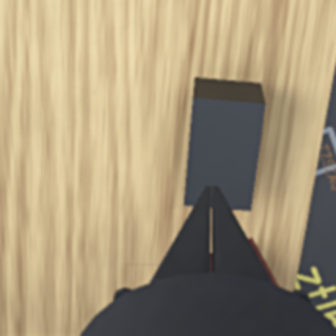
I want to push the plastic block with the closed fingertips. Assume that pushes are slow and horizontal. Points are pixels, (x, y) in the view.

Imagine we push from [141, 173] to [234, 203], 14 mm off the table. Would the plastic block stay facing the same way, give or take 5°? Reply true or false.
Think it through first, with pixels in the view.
In the view, it goes mostly right.
The center of mass is at [222, 143].
The push's line passes below the center of mass.
Pushing right, below the center of mass, turns it counterclockwise.
Answer: false
